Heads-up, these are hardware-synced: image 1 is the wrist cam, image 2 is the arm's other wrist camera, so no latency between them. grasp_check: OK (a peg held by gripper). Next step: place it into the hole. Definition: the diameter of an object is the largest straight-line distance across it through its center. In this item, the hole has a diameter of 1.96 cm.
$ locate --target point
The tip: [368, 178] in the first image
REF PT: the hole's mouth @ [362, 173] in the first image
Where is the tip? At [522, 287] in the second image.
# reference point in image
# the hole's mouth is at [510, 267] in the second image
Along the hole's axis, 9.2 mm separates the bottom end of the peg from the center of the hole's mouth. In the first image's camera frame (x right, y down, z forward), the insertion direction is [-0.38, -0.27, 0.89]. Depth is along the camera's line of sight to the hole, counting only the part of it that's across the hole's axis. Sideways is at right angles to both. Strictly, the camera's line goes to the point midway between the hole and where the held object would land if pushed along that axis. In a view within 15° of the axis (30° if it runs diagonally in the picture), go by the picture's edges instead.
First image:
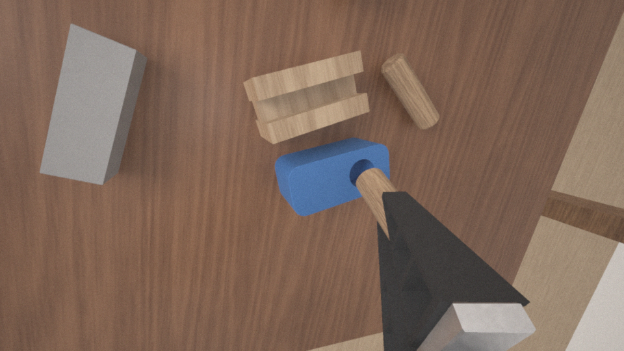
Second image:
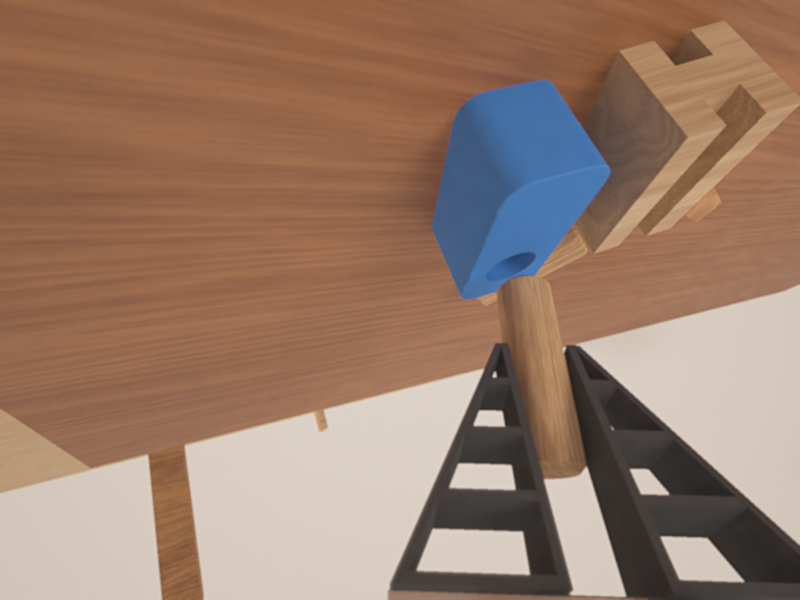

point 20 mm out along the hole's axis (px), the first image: [381, 182]
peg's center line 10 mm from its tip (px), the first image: [375, 188]
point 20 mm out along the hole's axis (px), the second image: [534, 315]
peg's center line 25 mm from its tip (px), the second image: [532, 350]
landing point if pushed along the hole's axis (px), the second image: [511, 265]
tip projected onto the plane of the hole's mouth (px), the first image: [360, 174]

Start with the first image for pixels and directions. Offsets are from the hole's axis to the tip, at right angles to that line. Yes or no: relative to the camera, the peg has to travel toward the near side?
No

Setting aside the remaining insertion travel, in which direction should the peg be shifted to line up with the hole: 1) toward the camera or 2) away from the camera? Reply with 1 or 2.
2

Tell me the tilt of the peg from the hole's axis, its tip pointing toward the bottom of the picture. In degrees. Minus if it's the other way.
-21.8

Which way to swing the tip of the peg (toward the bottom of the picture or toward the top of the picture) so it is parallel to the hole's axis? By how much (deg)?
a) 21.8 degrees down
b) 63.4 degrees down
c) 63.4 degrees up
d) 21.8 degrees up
a

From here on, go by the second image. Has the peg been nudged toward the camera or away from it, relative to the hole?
Toward it
